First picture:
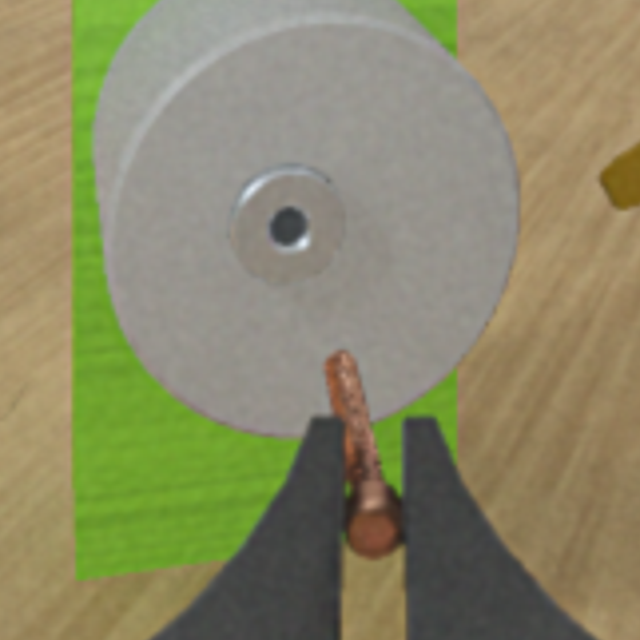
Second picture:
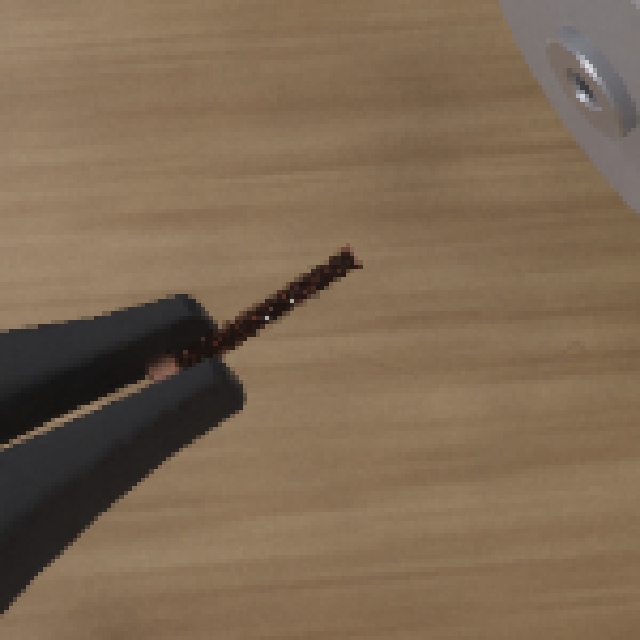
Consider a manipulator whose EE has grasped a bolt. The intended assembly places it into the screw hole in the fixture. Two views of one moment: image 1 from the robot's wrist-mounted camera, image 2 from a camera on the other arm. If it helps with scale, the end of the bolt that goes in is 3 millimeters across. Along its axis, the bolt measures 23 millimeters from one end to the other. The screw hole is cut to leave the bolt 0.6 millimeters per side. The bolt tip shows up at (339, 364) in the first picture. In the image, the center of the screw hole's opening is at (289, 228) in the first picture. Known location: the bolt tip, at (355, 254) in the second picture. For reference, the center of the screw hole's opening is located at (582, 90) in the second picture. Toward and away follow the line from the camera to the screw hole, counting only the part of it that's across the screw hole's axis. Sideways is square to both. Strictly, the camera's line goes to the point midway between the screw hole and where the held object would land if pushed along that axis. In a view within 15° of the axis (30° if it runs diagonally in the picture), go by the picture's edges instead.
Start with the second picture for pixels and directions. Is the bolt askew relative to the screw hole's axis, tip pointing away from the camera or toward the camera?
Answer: Toward
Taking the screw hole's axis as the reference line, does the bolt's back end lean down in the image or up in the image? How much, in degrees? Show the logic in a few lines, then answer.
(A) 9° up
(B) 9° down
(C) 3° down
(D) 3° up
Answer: Tip at (355, 254)
20 mm back along its center line: (180, 368)
If it were straight, that would be at (185, 378)
The difference has a component of 11.5 px up in the image
At about 10.49 px/mm, that's 11.5 / 10.49 = 1.1 mm
Its back end leans asin(1.1 / 20) = 3° that way, so its tip points down in the image
Answer: D
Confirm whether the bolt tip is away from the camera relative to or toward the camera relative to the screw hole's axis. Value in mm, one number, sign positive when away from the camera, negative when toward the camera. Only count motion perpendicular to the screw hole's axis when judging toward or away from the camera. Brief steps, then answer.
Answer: The second picture: tip at (355, 254), screw hole at (582, 90)
The first picture: tip at (339, 364), screw hole at (289, 228)
Let g be the gap along the axis, d the offset away from the second picture's camera, and s the offset downward in the second picture
s ≈ 0.0 mm
In the second picture it looks 27.7 mm out along the axis: 0.96 g + 0.28 d = 27.7
In the first picture it looks -0.7 mm across the axis (right is positive): -0.74 d + 0.68 s = -0.7
Solving: g = 28.6 mm, d = 0.9 mm
Answer: 0.9
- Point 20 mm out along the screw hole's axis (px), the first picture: (325, 311)
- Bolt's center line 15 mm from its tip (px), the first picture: (363, 468)
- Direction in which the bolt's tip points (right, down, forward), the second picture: [0.82, -0.55, 0.15]
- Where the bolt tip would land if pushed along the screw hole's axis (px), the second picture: (580, 91)
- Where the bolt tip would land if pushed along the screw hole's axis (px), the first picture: (285, 236)
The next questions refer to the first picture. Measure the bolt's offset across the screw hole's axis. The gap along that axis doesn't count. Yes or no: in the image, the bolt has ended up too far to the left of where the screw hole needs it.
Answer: Yes
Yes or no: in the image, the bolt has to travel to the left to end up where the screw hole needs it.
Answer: No
